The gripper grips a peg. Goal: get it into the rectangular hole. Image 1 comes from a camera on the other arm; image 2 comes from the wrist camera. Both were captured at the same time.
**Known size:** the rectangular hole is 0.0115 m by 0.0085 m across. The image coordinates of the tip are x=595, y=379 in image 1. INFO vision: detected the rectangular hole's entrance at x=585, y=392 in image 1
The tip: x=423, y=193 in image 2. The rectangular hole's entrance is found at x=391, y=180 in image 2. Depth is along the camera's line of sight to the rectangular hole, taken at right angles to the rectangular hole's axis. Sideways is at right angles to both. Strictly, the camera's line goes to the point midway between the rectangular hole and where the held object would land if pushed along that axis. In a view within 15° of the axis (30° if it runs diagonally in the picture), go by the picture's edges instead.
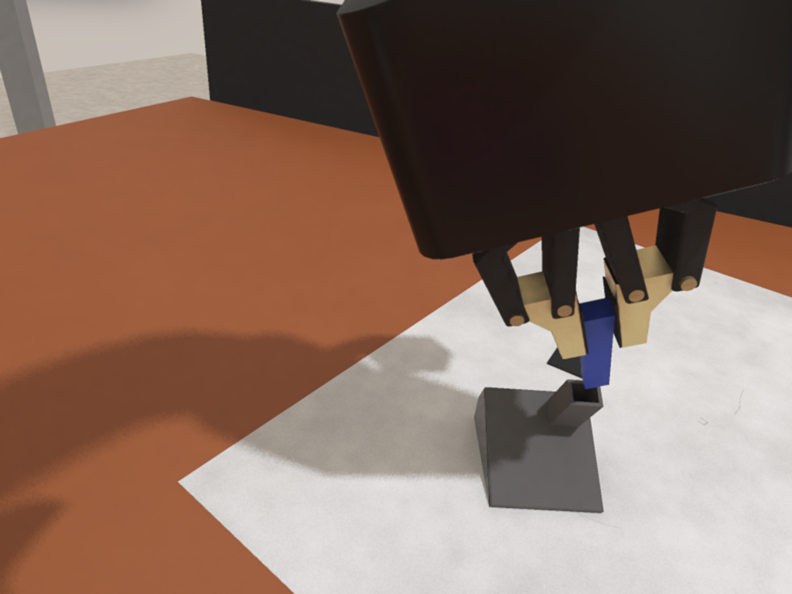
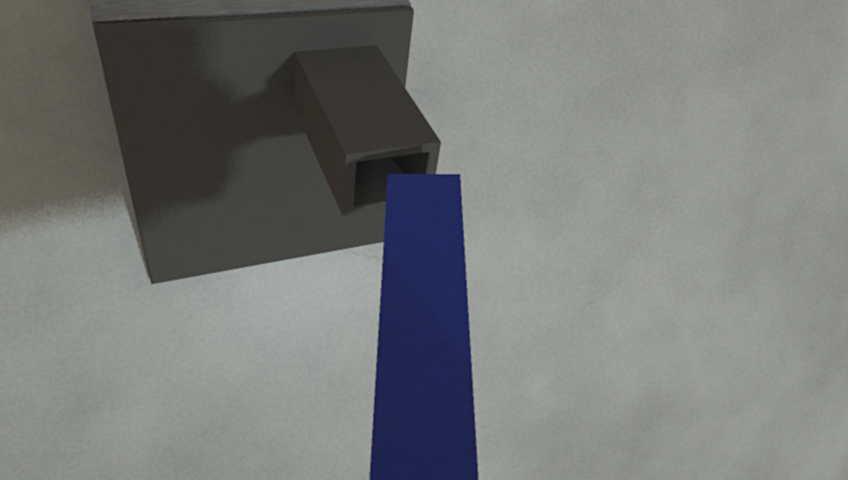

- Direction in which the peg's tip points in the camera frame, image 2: [0.00, -0.70, 0.71]
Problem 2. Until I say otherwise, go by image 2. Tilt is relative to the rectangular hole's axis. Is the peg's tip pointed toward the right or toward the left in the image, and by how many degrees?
Toward the right, 19°
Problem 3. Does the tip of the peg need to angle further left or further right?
Further left
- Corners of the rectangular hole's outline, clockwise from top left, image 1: x=571, y=382, x=596, y=384, x=599, y=402, x=573, y=401
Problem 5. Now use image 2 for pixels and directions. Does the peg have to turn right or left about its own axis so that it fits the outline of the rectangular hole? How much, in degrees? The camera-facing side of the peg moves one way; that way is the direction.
7 degrees right
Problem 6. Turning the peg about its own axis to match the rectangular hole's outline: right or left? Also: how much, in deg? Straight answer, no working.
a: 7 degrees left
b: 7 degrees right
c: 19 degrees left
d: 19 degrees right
b
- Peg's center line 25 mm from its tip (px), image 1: x=595, y=357
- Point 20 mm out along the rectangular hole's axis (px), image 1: x=603, y=375
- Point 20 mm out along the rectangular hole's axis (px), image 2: x=441, y=271
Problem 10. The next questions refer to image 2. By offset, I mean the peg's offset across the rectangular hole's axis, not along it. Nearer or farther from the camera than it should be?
nearer
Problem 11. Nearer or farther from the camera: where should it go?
farther
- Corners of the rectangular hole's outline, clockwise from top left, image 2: x=356, y=162, x=429, y=152, x=422, y=195, x=353, y=207
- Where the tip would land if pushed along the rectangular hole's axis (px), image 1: x=588, y=385
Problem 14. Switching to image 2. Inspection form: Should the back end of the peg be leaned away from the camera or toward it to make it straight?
The back end should be leaned 9° away from the camera.
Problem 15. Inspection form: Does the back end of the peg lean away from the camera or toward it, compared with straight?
The back end leans 9° toward the camera.
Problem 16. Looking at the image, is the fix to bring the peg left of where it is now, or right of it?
The fix is to bring it left.
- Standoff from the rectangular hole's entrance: 7.9 mm
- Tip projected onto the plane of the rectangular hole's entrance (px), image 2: x=404, y=160
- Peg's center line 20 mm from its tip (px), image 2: x=423, y=301
